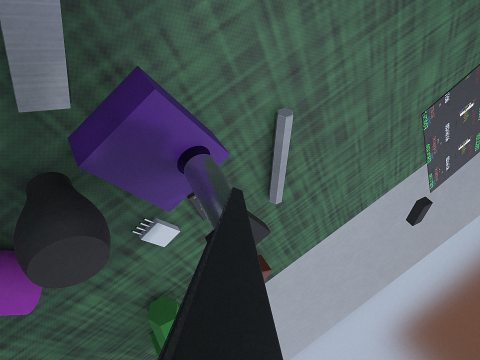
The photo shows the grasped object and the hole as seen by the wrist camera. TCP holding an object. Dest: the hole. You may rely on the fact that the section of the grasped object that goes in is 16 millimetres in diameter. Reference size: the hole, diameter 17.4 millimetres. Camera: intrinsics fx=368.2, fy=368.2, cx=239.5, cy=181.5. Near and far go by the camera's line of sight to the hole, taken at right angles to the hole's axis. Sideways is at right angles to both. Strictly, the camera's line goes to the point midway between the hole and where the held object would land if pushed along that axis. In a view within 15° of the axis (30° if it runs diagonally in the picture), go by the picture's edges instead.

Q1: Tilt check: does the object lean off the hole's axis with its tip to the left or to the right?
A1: right

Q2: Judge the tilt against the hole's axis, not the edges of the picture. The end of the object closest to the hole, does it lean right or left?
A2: It leans right.

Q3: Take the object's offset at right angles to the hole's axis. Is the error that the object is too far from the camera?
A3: Yes

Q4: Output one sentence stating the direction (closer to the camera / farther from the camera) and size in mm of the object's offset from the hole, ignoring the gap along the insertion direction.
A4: The object is 1.1 mm farther from the camera.

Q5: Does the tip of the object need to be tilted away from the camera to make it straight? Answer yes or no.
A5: no

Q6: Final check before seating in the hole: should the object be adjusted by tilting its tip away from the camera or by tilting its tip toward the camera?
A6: It should be adjusted by tilting its tip 4° toward the camera.

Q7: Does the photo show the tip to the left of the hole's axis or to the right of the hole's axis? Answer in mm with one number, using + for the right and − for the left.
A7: 0.5

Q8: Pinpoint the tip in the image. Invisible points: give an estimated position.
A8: (198, 165)

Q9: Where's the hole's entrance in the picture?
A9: (194, 160)

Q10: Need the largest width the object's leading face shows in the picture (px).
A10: 25 px

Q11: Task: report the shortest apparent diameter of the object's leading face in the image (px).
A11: 18 px

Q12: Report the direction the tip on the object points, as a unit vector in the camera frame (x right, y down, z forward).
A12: [-0.42, -0.63, 0.65]

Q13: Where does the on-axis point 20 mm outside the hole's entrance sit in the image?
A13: (212, 187)

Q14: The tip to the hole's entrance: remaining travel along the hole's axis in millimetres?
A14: 3.1 mm

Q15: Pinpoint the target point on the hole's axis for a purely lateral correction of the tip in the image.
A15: (196, 164)

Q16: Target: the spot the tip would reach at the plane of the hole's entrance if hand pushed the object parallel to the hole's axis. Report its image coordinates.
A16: (195, 161)
